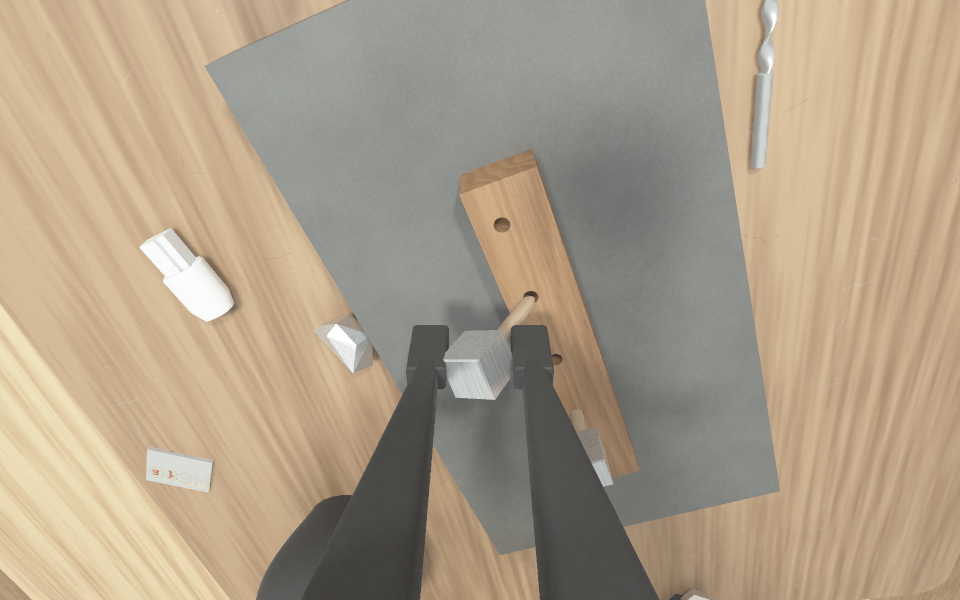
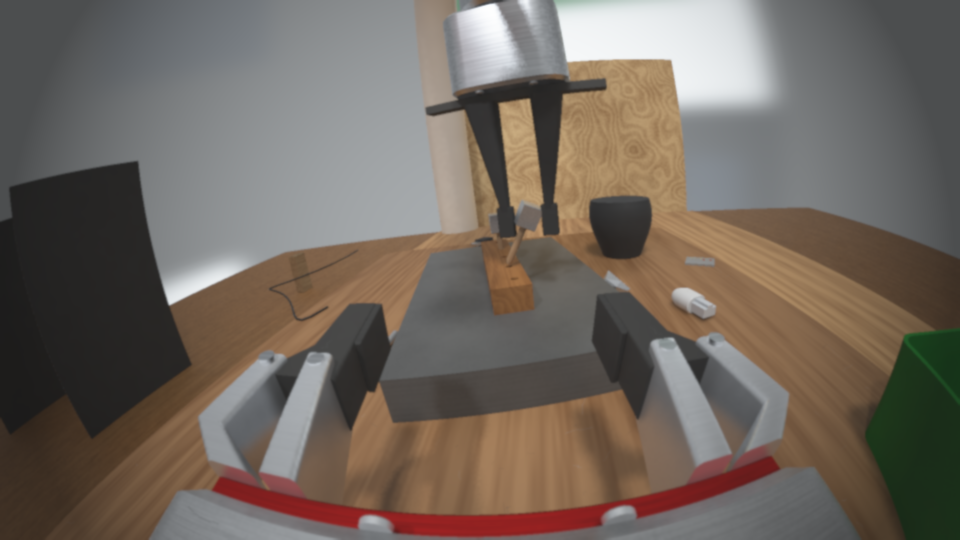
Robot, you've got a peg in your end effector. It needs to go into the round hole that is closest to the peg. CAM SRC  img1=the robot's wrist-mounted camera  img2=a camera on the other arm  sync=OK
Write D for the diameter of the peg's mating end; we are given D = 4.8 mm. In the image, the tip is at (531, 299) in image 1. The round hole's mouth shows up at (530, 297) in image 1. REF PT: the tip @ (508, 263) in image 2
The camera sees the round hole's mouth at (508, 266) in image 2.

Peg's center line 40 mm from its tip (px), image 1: (473, 371)
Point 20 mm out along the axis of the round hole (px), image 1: (535, 332)
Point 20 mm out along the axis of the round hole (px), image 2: (505, 238)
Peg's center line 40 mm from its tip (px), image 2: (530, 210)
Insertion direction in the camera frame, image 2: [0.13, 0.95, 0.28]
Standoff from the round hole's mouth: 2.3 mm
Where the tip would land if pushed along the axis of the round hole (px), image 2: (508, 266)
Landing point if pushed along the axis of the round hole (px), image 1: (530, 295)

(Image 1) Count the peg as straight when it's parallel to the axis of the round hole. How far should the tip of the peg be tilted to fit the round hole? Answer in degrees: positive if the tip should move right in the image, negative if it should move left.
-28°

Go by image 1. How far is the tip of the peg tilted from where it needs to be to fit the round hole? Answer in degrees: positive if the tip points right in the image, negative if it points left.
+28°

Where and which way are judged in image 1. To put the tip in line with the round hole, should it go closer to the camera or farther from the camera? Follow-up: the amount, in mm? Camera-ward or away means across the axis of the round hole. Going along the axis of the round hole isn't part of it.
Farther, 0.8 mm

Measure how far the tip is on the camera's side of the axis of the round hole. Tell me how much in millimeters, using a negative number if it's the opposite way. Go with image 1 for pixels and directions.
0.8

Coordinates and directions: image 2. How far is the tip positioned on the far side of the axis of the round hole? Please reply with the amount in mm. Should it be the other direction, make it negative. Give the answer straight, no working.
-0.7
